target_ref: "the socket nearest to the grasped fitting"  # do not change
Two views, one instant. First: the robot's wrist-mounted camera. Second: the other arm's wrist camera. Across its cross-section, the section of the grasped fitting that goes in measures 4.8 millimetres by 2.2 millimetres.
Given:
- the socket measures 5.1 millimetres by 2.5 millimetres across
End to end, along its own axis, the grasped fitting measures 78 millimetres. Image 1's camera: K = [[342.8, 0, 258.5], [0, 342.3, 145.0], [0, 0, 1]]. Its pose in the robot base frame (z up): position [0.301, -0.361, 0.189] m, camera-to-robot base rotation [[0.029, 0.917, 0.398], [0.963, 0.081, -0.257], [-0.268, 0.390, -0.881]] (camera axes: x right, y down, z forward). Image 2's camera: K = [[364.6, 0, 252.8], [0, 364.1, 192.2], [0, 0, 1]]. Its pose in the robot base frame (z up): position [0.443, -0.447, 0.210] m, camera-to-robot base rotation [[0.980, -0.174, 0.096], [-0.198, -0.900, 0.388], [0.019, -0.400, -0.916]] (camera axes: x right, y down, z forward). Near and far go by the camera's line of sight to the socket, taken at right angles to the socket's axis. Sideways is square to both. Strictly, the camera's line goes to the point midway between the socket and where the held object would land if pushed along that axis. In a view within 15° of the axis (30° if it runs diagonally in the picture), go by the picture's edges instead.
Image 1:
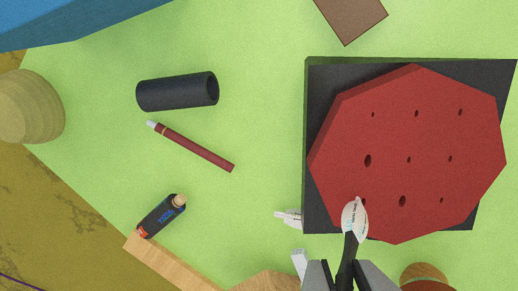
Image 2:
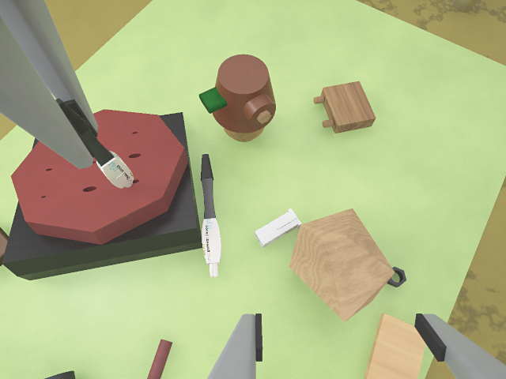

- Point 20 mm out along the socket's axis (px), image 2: (123, 155)
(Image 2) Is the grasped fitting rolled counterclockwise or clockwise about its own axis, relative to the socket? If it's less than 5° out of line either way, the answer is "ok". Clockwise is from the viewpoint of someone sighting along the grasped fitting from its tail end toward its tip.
Counterclockwise
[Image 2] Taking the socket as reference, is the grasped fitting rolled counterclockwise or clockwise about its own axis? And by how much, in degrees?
Counterclockwise, 29.3°
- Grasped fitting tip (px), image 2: (129, 185)
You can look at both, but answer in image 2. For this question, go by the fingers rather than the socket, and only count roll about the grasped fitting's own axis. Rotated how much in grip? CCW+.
+30.7°
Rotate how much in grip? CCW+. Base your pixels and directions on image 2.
-30.7°
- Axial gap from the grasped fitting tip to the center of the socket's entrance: 0.5 mm
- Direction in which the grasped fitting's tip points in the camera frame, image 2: [-0.01, 0.33, 0.94]
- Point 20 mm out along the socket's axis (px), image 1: (375, 225)
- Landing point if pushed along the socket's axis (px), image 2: (129, 186)
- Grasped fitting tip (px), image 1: (358, 198)
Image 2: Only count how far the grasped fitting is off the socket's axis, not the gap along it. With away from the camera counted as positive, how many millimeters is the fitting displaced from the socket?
-1.8 mm
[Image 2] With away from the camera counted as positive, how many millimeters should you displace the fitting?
1.8 mm
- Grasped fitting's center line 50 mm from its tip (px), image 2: (90, 142)
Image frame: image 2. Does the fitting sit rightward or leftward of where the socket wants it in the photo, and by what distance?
Leftward, 3.1 mm
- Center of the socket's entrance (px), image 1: (363, 202)
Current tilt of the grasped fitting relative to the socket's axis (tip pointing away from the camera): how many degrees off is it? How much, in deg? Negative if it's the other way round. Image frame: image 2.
18.3
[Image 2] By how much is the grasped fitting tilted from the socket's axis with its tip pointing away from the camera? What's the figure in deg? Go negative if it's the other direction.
18.3
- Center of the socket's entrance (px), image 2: (134, 181)
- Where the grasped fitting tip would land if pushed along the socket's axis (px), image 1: (358, 198)
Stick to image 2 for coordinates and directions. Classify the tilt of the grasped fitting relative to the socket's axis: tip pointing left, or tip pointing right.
Right
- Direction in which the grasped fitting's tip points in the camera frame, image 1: [0.34, -0.36, 0.87]
